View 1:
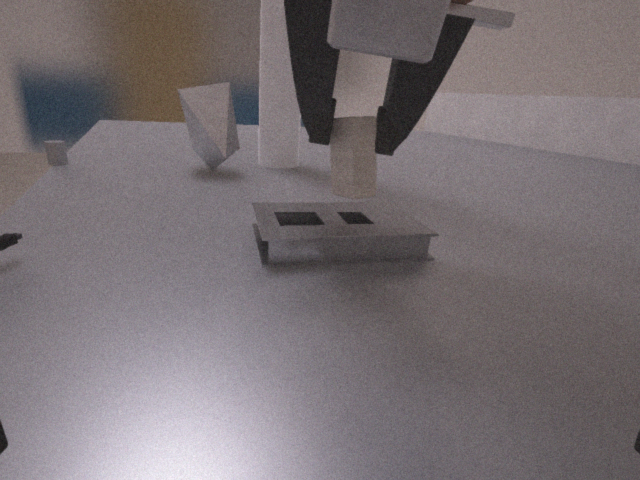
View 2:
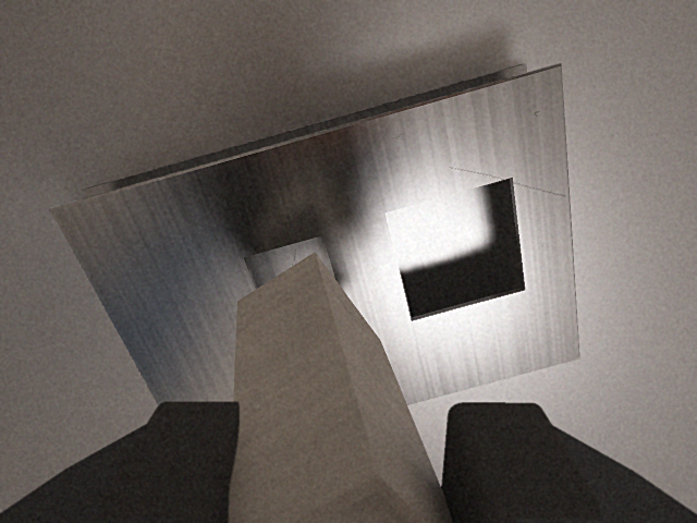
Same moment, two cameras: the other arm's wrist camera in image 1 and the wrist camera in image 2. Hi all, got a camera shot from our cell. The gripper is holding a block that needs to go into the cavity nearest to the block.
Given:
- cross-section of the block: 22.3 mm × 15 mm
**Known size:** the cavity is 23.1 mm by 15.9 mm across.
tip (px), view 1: (353, 195)
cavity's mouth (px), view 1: (354, 217)
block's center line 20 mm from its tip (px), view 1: (352, 159)
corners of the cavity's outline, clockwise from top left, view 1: (336, 212), (360, 212), (374, 223), (347, 224)
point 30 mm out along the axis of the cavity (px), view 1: (359, 166)
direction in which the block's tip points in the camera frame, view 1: [0.04, 0.96, 0.27]
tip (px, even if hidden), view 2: (312, 319)
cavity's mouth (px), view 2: (300, 297)
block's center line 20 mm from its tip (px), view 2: (330, 403)
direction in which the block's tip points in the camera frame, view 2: [-0.19, -0.46, 0.87]
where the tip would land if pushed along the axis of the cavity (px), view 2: (311, 284)
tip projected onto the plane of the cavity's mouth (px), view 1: (351, 218)
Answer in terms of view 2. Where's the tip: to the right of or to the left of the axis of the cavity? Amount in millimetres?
2.3 mm right
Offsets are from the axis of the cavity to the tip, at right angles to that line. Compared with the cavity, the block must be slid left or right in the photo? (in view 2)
Left
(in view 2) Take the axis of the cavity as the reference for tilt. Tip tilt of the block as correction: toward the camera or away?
As correction, the tip should be tilted 4.4° away from the camera.
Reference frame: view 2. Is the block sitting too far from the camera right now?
No
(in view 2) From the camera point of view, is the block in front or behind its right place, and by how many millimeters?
In front, 2.8 mm
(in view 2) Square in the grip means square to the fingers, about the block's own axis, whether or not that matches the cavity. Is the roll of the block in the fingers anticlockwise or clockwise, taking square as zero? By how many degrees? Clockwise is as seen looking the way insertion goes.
30.9° anticlockwise
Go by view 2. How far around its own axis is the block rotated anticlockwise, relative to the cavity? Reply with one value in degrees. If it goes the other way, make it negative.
16.8
